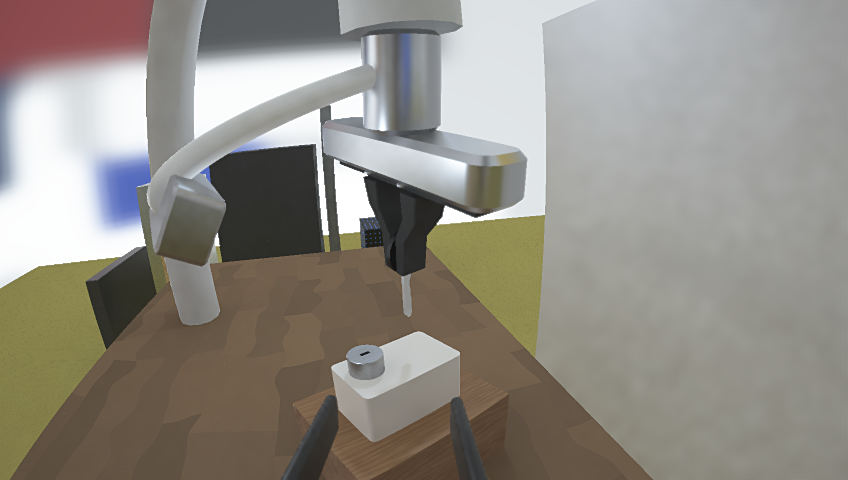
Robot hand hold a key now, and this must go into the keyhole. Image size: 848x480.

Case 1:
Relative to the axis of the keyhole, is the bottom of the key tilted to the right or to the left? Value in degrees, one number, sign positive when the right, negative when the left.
0
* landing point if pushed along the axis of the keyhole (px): (409,334)
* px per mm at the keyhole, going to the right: 1.5
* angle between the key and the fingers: 6°
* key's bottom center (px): (408,315)
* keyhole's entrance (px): (364,353)
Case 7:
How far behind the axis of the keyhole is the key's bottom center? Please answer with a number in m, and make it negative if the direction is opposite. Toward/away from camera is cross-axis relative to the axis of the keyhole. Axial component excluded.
0.022
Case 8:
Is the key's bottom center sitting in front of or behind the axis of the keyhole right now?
behind
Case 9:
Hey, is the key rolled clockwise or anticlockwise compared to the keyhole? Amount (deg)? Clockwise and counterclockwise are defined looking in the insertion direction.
Unclear from this view: somewhere between 2° clockwise and 44° anticlockwise. I'd look again from closer, or from another side.
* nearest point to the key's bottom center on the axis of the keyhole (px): (362,334)
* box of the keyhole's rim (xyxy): [359, 351, 370, 356]
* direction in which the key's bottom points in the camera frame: [0.03, 0.94, 0.34]
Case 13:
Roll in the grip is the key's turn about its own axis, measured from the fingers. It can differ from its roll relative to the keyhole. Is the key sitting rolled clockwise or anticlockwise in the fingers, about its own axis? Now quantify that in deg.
Unclear from this view: somewhere between 7° clockwise and 39° anticlockwise. I'd look again from closer, or from another side.
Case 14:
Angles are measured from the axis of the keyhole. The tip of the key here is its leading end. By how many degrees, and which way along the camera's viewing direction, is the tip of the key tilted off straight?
5° away from the camera
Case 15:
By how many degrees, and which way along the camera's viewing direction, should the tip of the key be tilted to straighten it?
5° toward the camera
